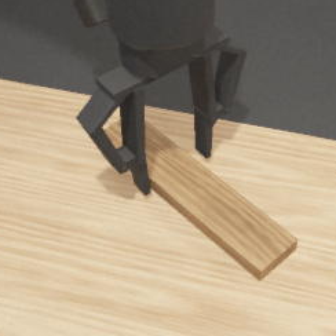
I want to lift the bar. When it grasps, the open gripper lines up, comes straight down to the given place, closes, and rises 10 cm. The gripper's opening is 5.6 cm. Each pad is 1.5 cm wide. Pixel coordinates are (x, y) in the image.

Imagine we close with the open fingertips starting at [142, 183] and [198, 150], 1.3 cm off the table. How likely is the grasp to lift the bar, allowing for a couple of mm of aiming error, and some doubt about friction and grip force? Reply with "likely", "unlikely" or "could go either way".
could go either way
